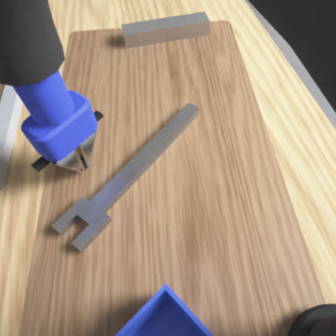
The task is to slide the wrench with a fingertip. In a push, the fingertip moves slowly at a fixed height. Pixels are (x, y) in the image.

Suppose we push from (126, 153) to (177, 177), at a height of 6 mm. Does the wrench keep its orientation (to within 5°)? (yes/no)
no
